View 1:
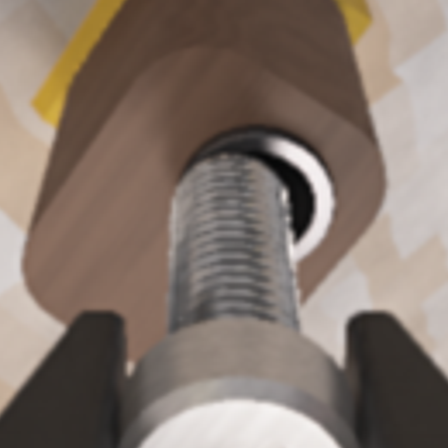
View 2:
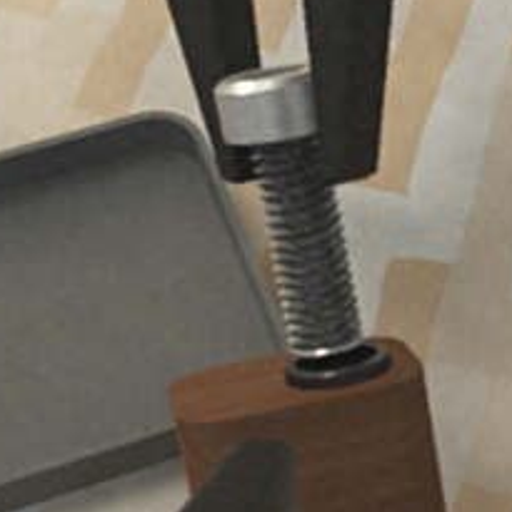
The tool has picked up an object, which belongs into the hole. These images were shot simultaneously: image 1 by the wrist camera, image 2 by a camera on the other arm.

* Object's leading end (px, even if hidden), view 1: (229, 203)
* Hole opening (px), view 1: (255, 206)
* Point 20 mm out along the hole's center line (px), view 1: (259, 280)
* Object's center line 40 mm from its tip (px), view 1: (235, 380)
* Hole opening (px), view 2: (336, 357)
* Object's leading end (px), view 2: (327, 345)
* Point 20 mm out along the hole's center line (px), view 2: (319, 263)
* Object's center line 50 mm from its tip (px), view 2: (281, 107)
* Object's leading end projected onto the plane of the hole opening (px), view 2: (329, 353)
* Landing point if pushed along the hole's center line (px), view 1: (229, 197)

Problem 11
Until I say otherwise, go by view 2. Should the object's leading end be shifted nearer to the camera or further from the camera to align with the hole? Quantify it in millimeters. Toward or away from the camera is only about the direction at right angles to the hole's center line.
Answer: Nearer, 4 mm

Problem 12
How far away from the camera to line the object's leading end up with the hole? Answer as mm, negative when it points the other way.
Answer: -4

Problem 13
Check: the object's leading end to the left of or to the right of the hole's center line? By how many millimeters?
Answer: Left, 1 mm

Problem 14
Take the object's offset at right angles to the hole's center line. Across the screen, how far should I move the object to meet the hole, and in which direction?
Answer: 1 mm to the right

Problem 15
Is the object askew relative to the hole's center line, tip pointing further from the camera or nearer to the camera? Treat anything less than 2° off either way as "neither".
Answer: neither

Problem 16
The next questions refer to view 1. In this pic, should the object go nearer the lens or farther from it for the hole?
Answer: Farther
